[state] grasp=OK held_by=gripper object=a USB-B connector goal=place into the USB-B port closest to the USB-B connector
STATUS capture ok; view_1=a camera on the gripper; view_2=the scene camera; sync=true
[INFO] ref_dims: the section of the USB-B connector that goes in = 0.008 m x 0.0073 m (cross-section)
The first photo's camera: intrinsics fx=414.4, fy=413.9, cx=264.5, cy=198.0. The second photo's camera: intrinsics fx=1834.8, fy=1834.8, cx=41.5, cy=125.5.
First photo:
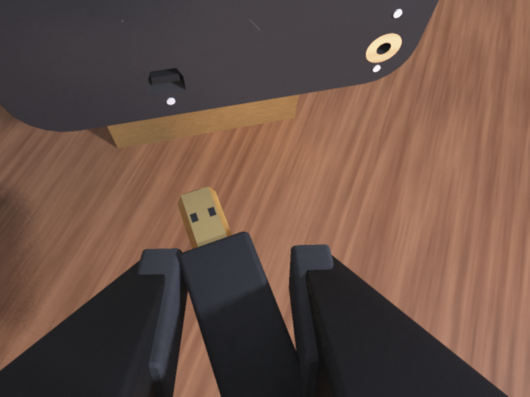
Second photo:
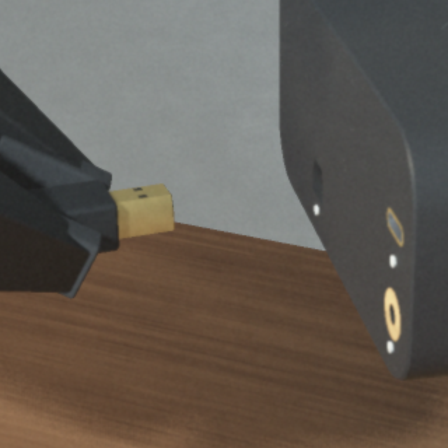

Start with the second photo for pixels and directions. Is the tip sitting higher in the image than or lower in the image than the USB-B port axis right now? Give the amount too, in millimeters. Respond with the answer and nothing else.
2.2 mm lower
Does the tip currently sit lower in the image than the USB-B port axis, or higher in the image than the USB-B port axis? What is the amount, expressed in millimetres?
2.2 mm lower
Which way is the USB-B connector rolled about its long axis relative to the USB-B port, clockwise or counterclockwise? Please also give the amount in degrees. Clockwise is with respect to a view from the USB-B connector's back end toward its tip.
1° counterclockwise
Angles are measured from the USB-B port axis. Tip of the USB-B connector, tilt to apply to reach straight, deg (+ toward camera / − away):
7°
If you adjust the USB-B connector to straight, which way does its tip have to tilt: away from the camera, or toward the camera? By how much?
Toward the camera, 7 degrees
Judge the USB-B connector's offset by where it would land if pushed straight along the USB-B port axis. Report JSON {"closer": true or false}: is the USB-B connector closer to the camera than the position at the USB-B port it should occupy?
{"closer": true}
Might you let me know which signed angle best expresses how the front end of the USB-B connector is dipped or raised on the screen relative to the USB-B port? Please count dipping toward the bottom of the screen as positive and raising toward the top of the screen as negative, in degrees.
-3°
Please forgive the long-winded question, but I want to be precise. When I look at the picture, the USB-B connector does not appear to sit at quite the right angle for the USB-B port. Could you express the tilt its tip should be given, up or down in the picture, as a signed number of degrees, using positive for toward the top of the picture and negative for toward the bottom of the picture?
-3°
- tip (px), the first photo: (196, 198)
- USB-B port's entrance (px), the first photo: (166, 81)
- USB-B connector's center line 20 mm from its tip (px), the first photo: (228, 289)
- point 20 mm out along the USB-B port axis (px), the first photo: (179, 152)
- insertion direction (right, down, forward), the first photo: [-0.24, -0.87, 0.43]
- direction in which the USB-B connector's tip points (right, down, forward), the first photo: [-0.36, -0.84, 0.41]
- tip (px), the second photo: (168, 205)
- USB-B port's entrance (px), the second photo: (317, 180)
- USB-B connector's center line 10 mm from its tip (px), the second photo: (120, 212)
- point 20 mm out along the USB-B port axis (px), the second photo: (219, 189)
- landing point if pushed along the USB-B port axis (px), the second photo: (319, 191)
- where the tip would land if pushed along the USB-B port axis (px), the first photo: (174, 85)
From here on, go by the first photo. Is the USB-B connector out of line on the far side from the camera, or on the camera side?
On the far side from the camera, 1.5 mm.
